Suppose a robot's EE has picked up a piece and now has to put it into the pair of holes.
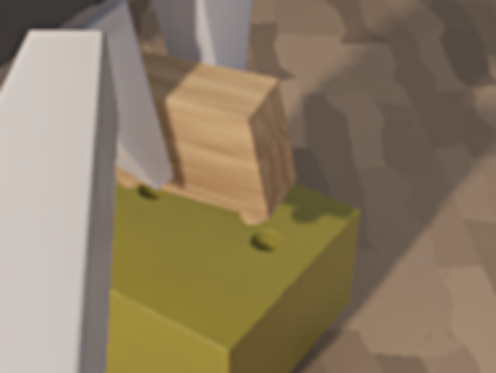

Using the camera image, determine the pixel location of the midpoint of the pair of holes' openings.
(207, 214)
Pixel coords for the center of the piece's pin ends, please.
(192, 196)
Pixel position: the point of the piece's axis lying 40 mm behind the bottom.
(160, 81)
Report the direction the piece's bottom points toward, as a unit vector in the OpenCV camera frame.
[0.18, 0.75, 0.64]
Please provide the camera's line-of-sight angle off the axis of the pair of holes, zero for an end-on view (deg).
51°
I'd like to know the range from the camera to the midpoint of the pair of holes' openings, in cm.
29.5 cm
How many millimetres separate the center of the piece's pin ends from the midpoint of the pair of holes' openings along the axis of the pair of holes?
13.7 mm
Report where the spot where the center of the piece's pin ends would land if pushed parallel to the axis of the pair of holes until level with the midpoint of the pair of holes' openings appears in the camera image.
(192, 235)
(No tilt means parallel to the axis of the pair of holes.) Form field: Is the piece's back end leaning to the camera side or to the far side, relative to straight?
The back end leans 6° to the camera side.
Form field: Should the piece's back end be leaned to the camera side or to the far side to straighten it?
The back end should be leaned 6° to the far side.
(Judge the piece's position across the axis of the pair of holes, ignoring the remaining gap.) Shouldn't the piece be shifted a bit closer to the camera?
No
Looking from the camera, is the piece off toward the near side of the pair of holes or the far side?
Near side
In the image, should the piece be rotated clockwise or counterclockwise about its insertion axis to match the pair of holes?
clockwise
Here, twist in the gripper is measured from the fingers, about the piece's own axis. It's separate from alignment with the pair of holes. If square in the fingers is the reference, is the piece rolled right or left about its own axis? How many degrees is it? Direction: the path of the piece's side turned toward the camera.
Right, 14°
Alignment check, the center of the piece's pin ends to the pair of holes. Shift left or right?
Right
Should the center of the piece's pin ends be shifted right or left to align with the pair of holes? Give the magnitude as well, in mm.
Right, 4.3 mm
